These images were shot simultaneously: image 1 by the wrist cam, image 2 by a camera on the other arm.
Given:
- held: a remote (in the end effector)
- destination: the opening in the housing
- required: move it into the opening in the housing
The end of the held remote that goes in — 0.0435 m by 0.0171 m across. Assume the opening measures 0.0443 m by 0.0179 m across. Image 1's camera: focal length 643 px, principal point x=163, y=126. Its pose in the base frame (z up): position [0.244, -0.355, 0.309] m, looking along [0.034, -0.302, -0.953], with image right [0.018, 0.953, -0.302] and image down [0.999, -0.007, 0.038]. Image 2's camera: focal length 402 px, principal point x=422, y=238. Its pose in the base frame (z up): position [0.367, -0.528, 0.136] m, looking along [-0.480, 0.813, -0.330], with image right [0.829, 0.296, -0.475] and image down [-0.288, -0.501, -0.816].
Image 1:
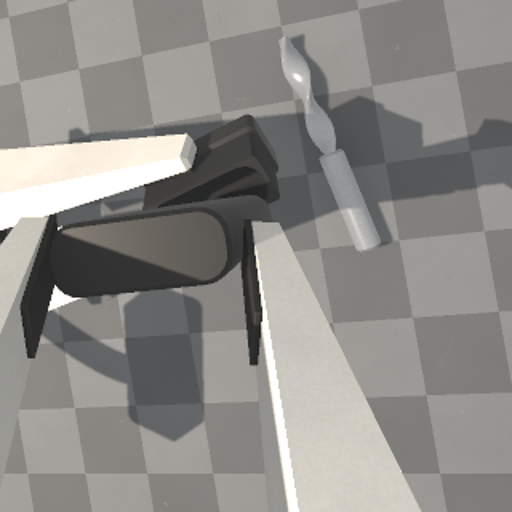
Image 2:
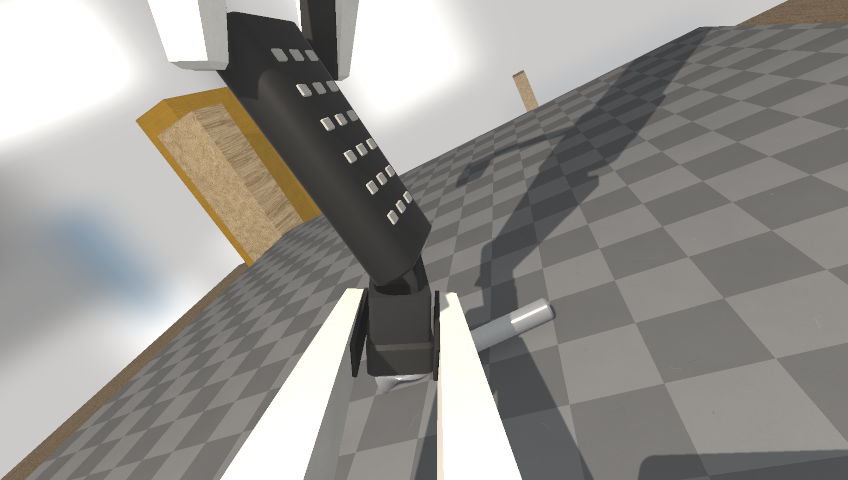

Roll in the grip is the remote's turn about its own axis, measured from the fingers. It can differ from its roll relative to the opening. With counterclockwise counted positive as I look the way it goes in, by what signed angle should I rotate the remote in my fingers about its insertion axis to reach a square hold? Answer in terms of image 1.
-9°

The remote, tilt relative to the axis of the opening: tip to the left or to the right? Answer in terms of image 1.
Right

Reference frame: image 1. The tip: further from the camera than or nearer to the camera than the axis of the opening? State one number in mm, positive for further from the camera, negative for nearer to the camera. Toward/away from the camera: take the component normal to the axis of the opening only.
+4.2

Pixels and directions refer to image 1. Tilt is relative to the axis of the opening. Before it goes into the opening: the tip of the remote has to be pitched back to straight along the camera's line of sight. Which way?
Toward the lens

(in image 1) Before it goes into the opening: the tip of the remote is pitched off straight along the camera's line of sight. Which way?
Away from the lens

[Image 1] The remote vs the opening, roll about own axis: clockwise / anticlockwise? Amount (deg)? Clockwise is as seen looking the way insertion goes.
Clockwise, 19°

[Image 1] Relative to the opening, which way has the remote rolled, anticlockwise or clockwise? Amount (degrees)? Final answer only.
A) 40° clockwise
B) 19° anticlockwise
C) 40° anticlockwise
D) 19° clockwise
D

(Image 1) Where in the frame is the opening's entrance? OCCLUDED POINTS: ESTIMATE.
x=210, y=204

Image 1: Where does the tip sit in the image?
x=211, y=224

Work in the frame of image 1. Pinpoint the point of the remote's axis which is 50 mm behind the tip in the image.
x=178, y=236

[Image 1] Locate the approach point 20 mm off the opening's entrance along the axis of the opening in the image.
x=210, y=238

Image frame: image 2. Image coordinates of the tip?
x=407, y=254

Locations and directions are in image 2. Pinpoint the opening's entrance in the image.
x=397, y=269

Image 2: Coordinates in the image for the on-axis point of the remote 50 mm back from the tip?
x=327, y=141

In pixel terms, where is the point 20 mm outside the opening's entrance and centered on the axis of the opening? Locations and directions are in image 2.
x=396, y=219

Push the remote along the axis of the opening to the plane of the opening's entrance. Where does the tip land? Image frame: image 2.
x=407, y=270

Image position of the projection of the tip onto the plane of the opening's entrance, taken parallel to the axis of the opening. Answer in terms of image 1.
x=211, y=213

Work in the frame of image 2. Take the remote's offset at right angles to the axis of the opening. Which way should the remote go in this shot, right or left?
It should go left.

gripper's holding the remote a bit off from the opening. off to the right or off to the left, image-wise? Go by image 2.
to the right

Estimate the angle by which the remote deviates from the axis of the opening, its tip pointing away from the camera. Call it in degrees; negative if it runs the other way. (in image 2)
-4

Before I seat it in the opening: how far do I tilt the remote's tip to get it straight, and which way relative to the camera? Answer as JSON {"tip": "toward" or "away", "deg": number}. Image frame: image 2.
{"tip": "away", "deg": 4}
